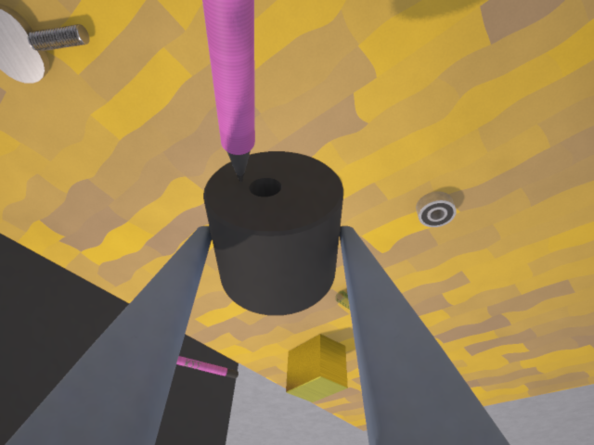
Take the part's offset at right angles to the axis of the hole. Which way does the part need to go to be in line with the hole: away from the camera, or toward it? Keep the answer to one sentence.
It needs to go toward the camera.

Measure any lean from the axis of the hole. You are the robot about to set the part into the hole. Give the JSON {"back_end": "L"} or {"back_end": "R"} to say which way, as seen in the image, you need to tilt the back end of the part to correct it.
{"back_end": "L"}

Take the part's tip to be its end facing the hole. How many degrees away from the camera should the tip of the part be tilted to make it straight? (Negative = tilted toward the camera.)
-21.5°

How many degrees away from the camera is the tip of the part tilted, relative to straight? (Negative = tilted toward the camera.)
21.5°

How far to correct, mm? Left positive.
-6.1 mm
